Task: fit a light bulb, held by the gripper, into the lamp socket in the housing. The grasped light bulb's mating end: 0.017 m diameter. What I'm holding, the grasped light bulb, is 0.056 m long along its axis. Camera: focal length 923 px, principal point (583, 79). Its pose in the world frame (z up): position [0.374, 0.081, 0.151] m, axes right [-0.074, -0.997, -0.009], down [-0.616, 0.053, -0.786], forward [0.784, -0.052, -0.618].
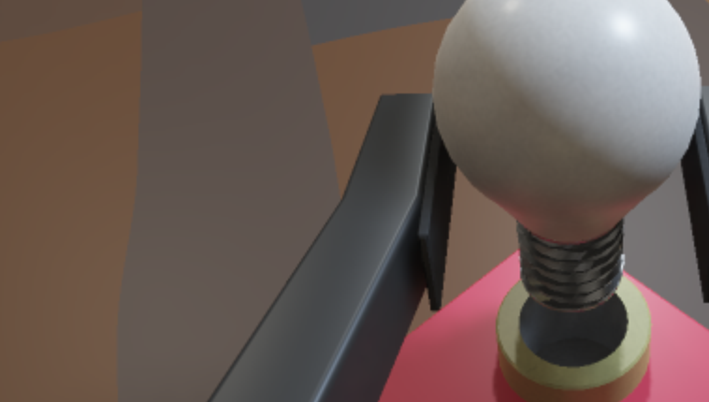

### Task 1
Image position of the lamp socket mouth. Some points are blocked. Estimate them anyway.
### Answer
(573, 320)

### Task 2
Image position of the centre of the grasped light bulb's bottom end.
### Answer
(571, 273)

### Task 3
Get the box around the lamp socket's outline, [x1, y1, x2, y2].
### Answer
[519, 277, 628, 366]

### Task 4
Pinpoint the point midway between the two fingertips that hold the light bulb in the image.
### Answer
(567, 127)

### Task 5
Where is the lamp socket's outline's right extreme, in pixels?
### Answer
(628, 318)

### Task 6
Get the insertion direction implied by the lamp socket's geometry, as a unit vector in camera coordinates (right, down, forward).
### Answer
[0.01, 0.79, 0.62]

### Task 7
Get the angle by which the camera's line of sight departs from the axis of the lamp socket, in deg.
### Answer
37°

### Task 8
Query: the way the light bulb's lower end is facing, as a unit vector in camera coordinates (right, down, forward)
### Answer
[0.01, 0.79, 0.62]

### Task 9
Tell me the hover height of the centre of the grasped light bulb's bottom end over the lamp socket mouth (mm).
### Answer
7 mm

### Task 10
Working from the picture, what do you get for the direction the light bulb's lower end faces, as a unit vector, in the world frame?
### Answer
[0.00, 0.00, -1.00]

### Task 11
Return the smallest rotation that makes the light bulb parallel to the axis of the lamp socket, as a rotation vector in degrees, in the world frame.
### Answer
[0, 0, 0]

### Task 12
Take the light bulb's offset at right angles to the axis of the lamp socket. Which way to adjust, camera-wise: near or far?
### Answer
Near.

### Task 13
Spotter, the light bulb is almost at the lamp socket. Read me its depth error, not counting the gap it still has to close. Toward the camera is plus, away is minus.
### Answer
-4 mm

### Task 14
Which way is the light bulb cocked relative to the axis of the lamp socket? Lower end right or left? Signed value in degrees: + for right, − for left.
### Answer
0

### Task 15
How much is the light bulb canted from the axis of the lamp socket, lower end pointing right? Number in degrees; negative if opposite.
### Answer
0
